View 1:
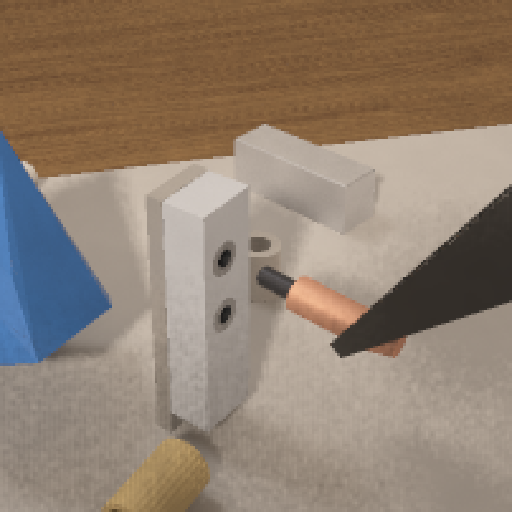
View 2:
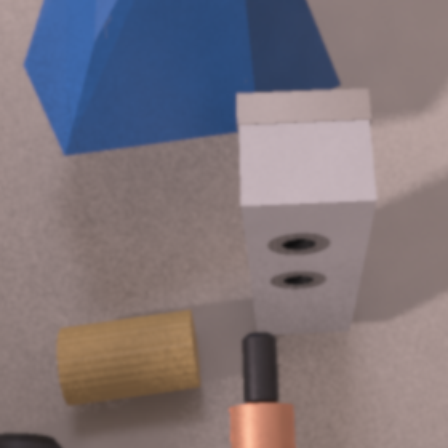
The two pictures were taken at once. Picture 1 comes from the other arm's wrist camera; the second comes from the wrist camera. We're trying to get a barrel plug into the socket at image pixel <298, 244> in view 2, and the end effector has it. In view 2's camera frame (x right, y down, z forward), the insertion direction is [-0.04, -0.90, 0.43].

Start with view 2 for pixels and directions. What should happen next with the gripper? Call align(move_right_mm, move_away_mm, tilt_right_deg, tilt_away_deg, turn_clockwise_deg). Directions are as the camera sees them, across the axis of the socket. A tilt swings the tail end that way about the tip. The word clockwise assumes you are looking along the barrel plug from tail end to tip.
align(7.1, 6.3, 0, -6, 0)
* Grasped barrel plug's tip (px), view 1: [260, 274]
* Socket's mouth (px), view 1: [224, 258]
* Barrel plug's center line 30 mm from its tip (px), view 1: [363, 327]
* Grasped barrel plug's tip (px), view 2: [259, 334]
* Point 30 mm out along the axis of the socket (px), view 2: [308, 425]
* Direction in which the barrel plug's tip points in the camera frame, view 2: [-0.05, -0.94, 0.34]
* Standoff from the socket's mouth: 16.9 mm
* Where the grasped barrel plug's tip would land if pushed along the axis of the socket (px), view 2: [255, 232]
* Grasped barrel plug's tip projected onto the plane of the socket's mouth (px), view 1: [208, 251]
